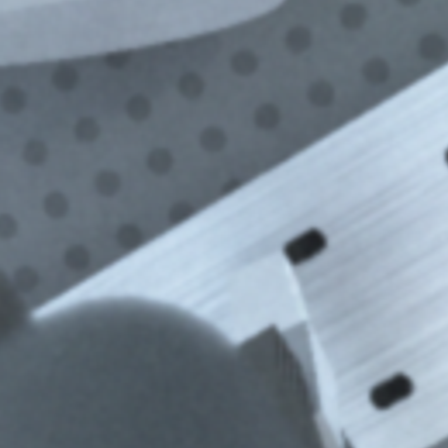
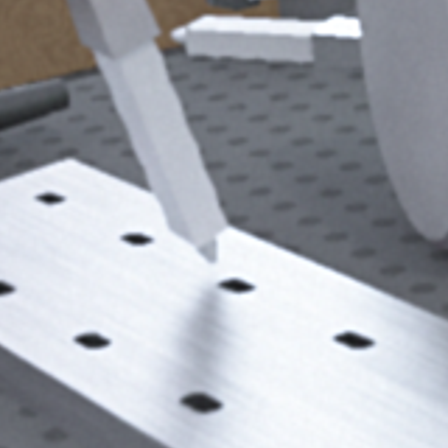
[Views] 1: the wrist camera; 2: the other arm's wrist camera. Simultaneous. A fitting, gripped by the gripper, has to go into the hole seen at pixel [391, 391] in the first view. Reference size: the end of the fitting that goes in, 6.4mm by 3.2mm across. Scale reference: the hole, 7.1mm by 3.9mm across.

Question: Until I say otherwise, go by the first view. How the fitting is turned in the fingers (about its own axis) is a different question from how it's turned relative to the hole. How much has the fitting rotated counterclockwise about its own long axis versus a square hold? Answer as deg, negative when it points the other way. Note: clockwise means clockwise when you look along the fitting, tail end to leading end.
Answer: -6

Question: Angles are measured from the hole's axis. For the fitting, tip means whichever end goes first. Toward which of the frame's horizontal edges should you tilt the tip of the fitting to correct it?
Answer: Toward the bottom edge

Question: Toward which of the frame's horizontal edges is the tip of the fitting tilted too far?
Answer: Toward the top edge

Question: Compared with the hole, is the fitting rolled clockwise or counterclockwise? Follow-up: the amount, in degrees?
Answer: Clockwise, 6°

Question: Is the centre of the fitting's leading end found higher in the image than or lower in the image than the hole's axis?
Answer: Higher

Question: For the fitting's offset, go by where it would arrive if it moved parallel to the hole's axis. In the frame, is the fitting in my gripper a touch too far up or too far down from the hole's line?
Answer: up
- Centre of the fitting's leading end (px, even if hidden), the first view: (259, 268)
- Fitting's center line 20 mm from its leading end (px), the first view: (268, 310)
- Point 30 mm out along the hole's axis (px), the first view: (397, 429)
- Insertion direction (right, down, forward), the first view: [0.15, 0.00, 0.99]
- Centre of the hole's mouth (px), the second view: (92, 340)
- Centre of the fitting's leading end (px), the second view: (211, 261)
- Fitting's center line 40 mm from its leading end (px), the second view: (123, 44)
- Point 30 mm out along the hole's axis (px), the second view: (61, 153)
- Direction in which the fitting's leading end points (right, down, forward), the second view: [0.33, 0.73, 0.59]
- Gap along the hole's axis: 1.9 mm
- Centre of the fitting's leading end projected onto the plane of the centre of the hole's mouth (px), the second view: (212, 271)
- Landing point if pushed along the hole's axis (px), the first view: (260, 267)

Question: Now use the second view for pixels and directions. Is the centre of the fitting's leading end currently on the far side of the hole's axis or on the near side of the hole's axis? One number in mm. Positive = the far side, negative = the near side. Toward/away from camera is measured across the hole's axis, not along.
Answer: 20.6
